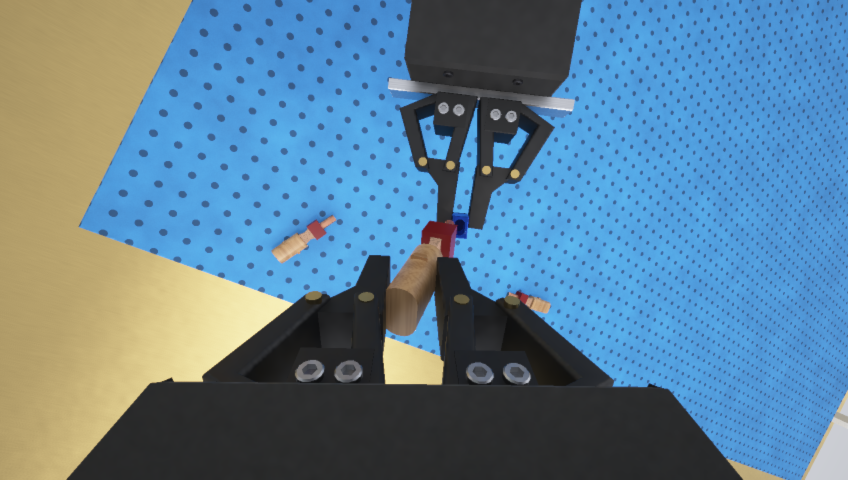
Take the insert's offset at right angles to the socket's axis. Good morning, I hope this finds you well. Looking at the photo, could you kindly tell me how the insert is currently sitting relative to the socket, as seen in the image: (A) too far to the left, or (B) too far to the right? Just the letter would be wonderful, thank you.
A
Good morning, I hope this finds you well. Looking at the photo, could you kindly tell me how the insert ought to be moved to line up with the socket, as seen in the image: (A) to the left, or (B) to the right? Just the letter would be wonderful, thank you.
B
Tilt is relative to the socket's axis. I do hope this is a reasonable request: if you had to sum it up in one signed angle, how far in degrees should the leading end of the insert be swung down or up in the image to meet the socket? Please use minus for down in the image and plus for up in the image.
-14.7°
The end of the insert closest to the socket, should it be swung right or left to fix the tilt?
It should be swung left.
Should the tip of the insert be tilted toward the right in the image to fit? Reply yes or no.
no
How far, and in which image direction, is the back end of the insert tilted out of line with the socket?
11.4° to the left
